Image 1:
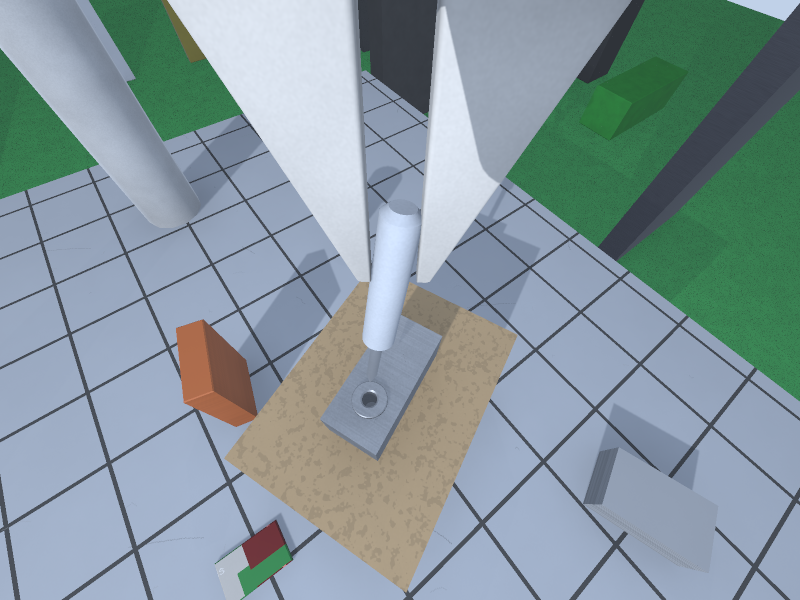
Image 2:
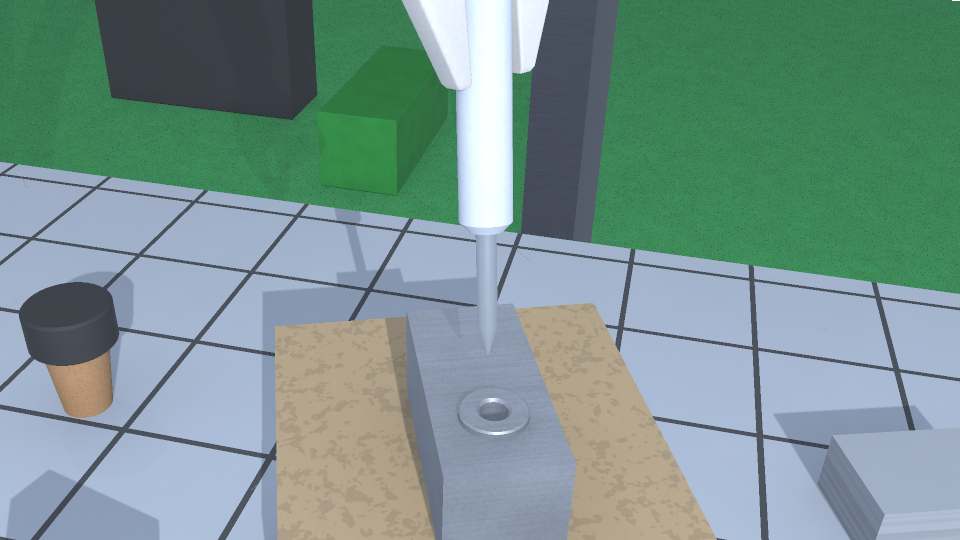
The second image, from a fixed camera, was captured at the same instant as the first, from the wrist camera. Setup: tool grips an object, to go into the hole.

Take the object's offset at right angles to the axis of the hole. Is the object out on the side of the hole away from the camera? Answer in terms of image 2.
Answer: Yes

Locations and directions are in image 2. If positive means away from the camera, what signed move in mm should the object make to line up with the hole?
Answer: -3.2 mm

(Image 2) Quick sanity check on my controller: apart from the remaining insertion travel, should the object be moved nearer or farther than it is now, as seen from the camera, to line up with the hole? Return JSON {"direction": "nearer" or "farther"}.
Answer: {"direction": "nearer"}

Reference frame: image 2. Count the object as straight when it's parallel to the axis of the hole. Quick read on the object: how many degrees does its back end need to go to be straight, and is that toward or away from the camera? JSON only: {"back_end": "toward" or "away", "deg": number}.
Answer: {"back_end": "toward", "deg": 16}

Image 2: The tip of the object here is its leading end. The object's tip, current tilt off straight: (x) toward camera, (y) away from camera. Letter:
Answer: x

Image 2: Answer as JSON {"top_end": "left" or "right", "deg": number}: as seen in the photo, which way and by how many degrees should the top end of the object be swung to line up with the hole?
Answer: {"top_end": "right", "deg": 4}

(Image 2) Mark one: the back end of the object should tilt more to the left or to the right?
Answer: right

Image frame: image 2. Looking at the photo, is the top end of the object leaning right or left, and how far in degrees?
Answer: Left, 4°

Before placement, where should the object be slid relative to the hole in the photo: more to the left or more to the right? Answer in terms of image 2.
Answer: It should be slid more to the right.
